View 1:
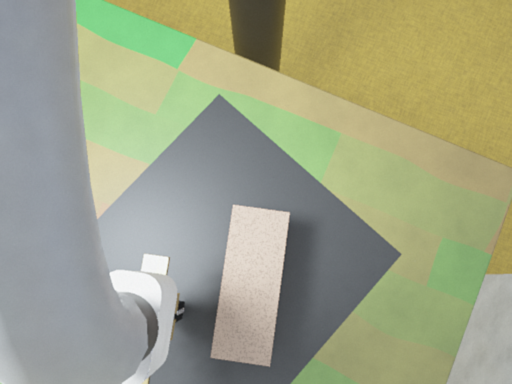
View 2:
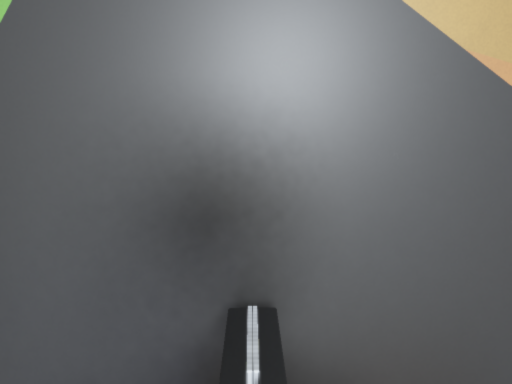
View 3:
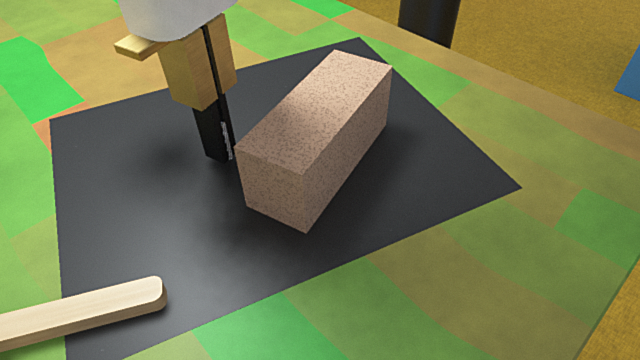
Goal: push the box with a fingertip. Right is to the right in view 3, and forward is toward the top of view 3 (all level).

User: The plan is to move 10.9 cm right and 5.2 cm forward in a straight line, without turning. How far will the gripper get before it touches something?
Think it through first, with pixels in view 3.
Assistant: Path of the gripper's tip: (222, 154) to (349, 113)
Height above the table: 0.5 cm to 0.5 cm
After 6.4 cm, a finger hits the box at (303, 80).
Answer: About 6.4 cm
